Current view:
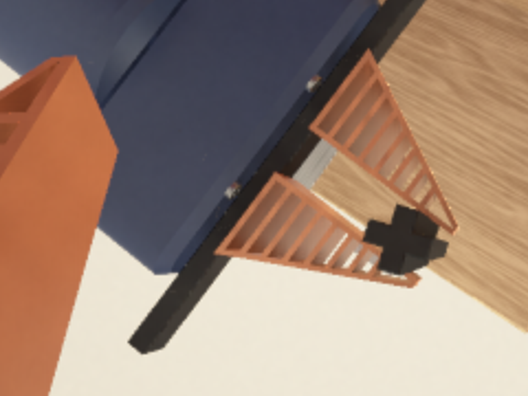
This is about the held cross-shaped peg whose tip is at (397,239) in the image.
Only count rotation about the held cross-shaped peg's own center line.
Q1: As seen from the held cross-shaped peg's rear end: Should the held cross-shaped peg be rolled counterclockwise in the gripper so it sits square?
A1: yes
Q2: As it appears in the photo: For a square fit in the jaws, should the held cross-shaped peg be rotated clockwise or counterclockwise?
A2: clockwise
